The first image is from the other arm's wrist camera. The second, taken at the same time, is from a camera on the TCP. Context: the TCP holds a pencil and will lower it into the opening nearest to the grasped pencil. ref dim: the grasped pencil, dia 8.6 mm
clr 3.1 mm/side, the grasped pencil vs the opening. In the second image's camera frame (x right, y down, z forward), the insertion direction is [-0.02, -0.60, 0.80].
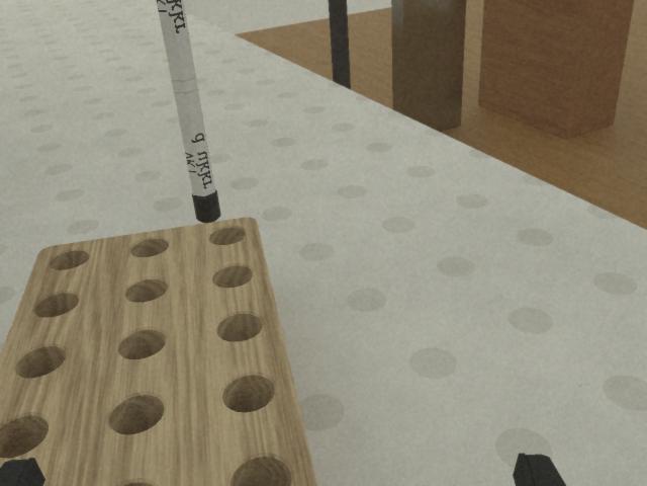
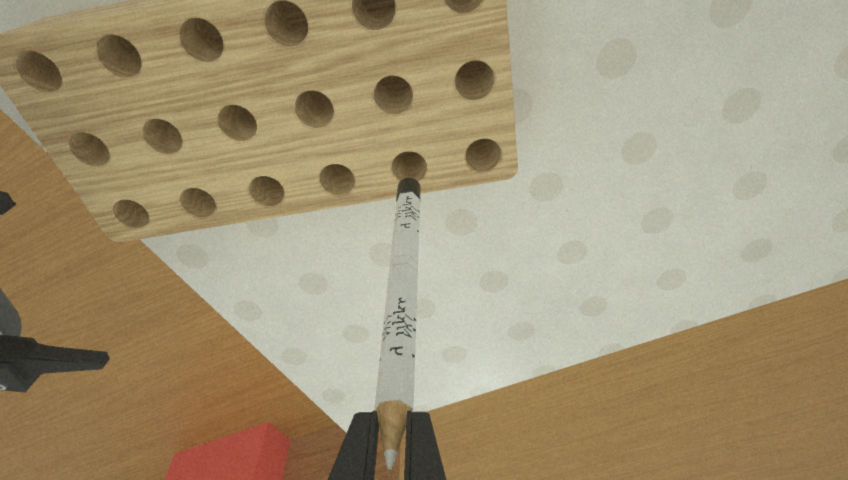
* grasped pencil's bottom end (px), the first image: [209, 218]
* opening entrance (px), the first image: [232, 275]
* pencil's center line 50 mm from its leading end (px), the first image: [183, 76]
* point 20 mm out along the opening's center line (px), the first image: [224, 227]
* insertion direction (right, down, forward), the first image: [0.06, 0.87, 0.50]
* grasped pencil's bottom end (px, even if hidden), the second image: [409, 186]
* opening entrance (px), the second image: [409, 168]
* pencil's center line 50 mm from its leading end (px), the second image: [403, 273]
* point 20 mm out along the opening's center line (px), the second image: [408, 193]
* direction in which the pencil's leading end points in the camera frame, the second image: [0.00, -0.60, 0.80]
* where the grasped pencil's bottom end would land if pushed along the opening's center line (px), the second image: [409, 157]
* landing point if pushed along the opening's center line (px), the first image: [219, 275]
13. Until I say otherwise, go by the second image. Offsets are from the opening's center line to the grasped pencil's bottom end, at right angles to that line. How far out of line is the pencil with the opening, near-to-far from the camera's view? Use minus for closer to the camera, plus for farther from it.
-5 mm
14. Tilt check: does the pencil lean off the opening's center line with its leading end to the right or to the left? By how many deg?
right, 1.4°
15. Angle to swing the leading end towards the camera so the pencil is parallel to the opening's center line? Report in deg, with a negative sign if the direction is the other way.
-0.1
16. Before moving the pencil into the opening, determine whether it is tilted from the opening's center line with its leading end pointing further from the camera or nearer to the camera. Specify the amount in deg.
nearer, 0.1°
